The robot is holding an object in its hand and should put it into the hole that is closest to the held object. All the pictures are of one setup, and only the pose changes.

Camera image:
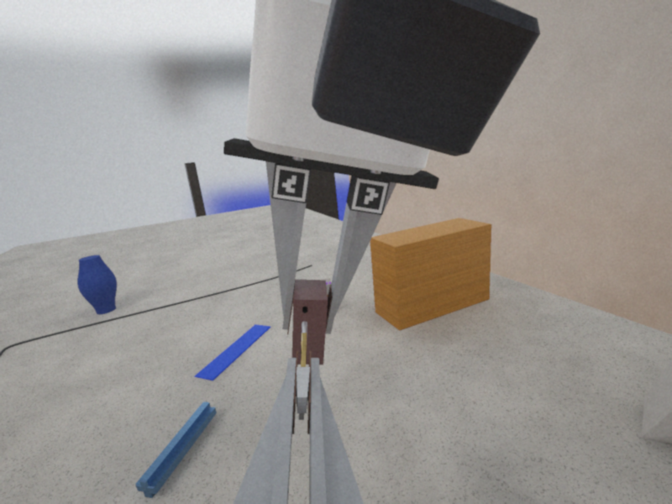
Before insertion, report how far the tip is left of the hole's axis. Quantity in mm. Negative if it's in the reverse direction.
0

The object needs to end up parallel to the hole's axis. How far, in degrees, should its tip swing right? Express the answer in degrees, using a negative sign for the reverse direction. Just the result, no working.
0

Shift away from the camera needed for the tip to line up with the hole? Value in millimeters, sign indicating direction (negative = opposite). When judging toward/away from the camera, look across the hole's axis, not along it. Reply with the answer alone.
0

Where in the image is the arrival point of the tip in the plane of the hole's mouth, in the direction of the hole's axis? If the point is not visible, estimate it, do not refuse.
[305, 309]

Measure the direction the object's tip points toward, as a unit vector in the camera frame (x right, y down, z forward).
[-0.07, -0.35, 0.93]

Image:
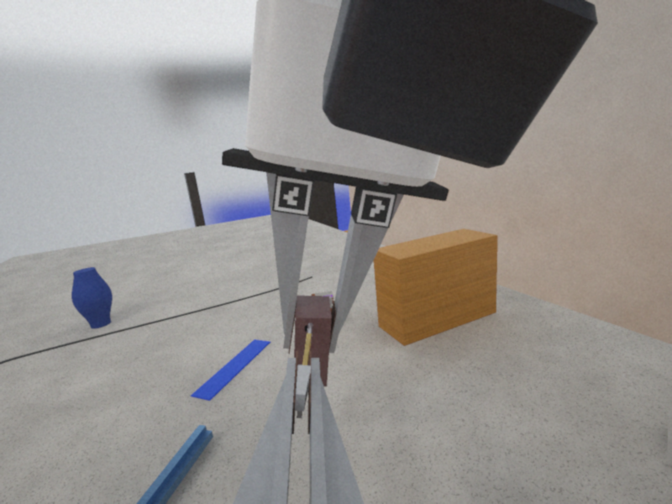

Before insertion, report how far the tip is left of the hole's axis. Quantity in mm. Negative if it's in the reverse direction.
-1

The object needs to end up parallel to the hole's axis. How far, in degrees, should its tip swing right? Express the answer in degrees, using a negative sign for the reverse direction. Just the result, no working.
-4

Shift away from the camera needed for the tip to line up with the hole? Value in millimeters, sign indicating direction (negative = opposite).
2

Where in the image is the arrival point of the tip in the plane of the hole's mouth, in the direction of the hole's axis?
[310, 324]

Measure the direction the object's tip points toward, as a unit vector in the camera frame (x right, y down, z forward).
[0.00, -0.31, 0.95]

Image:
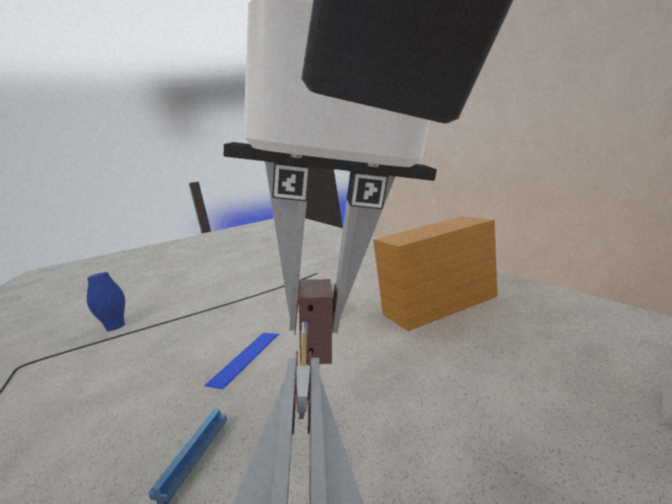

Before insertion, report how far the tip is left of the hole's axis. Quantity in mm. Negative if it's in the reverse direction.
3

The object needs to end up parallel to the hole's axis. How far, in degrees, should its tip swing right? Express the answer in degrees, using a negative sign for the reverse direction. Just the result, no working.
0

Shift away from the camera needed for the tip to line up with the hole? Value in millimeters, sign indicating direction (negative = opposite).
-2

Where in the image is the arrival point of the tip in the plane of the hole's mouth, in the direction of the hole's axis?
[304, 311]

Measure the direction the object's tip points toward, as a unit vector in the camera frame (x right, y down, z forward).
[-0.08, -0.34, 0.94]

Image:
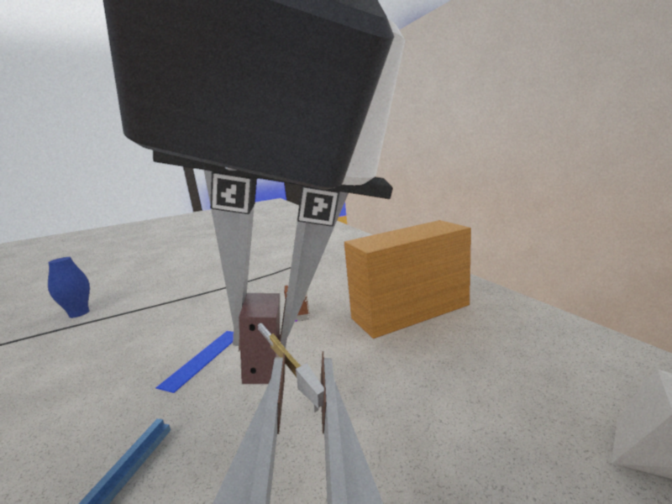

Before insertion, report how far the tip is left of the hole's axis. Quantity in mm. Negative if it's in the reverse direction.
-4

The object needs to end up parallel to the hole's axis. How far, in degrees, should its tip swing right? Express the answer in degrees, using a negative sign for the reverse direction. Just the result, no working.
33

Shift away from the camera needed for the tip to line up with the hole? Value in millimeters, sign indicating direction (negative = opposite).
6

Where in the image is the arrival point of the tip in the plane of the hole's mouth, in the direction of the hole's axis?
[261, 319]

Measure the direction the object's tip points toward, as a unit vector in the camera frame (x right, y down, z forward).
[-0.60, -0.35, 0.72]

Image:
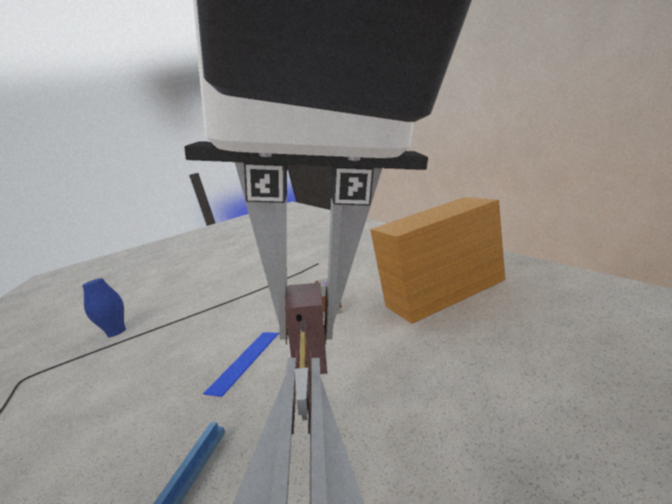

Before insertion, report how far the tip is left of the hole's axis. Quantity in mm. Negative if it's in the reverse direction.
-2

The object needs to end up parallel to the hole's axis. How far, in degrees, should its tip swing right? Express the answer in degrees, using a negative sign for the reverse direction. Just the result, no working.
0

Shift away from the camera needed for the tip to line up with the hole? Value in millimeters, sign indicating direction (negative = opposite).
-3

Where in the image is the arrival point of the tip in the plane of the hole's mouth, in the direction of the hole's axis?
[303, 323]

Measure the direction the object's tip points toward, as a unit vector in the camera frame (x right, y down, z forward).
[-0.08, -0.37, 0.92]

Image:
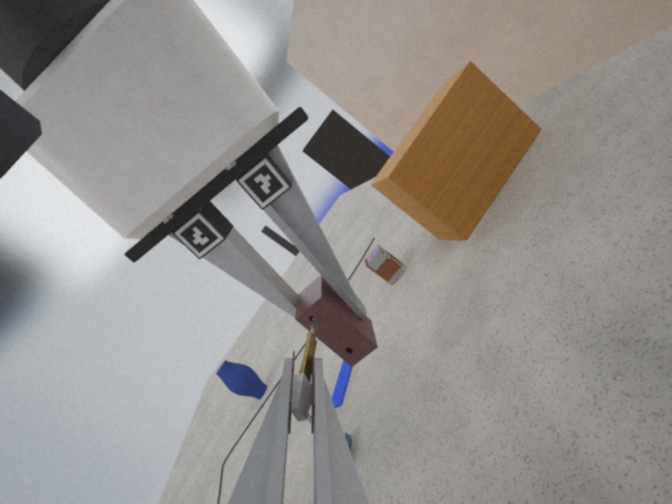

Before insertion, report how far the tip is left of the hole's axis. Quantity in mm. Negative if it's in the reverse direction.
-1

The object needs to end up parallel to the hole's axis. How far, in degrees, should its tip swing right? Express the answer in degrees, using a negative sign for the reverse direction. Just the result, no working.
-6

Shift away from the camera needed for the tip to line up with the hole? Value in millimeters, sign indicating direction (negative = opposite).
0

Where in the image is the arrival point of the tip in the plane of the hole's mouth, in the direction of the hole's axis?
[315, 319]

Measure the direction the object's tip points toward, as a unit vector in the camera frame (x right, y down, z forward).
[0.07, -0.48, 0.88]

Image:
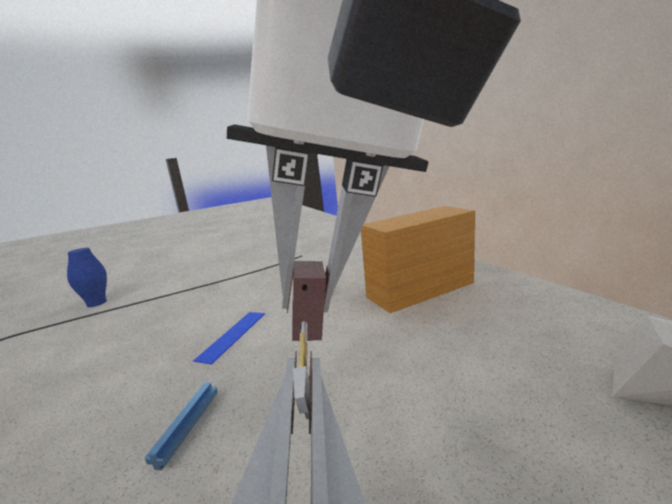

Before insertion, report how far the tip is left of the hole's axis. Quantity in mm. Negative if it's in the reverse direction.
1

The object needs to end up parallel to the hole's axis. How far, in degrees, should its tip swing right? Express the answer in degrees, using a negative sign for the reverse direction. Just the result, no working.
-3

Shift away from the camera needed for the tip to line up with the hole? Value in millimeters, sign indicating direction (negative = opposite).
-6

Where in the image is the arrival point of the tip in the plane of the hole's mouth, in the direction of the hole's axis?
[303, 297]

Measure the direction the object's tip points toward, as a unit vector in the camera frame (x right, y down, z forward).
[-0.07, -0.35, 0.93]

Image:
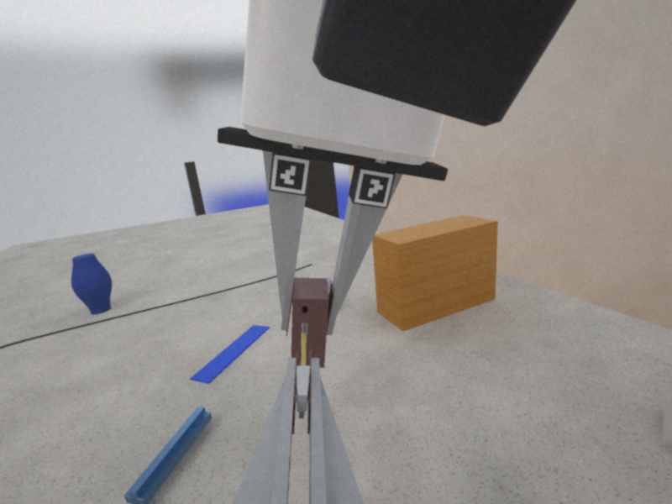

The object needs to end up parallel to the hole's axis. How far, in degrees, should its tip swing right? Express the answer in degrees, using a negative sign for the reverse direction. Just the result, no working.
0

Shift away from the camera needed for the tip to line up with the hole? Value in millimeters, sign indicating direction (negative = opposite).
-6

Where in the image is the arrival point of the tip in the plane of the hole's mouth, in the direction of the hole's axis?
[304, 320]

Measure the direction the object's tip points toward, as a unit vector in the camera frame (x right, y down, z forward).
[-0.08, -0.32, 0.94]
